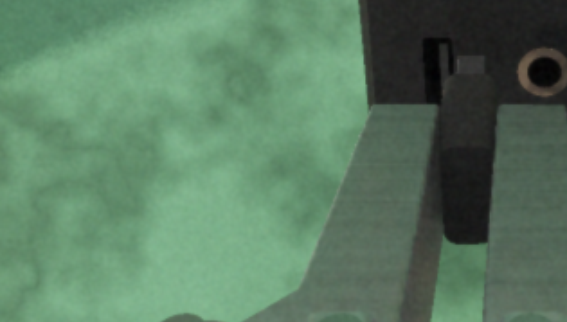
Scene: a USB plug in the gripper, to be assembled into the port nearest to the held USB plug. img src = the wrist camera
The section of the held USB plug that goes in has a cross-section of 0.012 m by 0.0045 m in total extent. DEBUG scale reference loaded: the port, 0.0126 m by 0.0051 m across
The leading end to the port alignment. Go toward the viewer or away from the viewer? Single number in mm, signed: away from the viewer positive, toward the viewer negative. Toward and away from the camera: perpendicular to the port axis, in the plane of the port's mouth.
1.3

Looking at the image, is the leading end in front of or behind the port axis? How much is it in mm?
in front, 1.3 mm

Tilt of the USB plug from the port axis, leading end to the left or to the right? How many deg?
left, 2°

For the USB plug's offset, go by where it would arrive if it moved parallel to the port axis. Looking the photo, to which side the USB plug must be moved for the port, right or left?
Left

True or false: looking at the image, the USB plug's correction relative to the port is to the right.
False

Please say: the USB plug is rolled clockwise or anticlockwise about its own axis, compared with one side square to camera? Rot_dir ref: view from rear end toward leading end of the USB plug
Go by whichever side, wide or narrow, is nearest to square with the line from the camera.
anticlockwise
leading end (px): (472, 88)
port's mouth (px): (438, 71)
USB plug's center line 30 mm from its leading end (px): (469, 184)
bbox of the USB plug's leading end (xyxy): [457, 54, 487, 120]
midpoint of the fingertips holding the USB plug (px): (470, 166)
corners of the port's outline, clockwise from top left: (422, 37), (452, 37), (455, 104), (425, 104)
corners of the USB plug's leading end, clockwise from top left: (457, 55), (485, 54), (487, 119), (460, 120)
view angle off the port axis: 26°
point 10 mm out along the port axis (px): (433, 98)
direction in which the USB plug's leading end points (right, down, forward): [-0.05, -0.50, 0.87]
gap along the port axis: 6.6 mm
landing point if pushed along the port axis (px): (474, 70)
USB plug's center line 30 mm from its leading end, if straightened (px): (460, 184)
